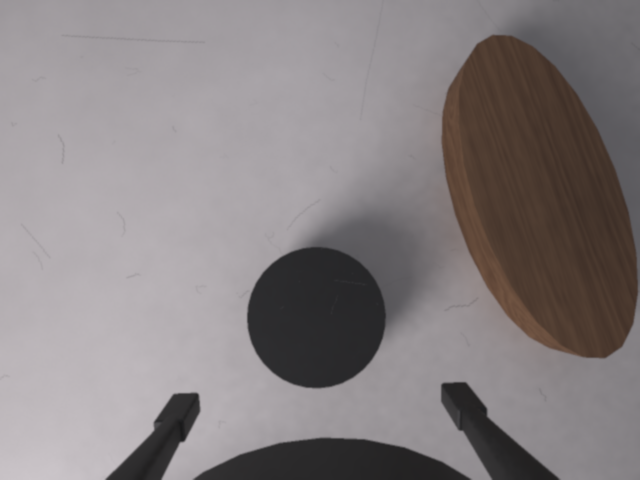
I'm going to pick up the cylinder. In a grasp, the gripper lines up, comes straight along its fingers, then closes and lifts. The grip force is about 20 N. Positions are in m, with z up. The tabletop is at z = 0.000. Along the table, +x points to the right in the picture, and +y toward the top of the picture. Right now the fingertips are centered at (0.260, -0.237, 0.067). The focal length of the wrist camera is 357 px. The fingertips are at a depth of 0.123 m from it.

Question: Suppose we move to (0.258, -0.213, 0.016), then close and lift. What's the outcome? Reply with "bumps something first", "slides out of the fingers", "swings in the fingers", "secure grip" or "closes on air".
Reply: secure grip

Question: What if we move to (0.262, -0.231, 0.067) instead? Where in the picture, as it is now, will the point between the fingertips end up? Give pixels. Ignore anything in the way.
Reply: (325, 381)

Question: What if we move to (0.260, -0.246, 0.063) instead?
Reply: (320, 421)

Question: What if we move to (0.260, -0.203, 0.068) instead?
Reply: (320, 298)

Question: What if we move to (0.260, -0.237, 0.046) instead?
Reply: (320, 380)
